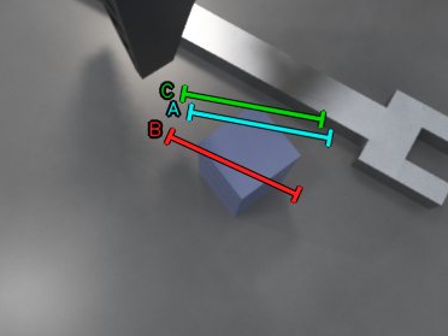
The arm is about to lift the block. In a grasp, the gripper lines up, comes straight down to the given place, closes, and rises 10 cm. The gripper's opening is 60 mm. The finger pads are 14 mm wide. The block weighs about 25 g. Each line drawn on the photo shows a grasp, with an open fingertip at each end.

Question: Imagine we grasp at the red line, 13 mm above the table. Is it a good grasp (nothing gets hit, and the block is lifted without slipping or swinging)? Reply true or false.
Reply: true
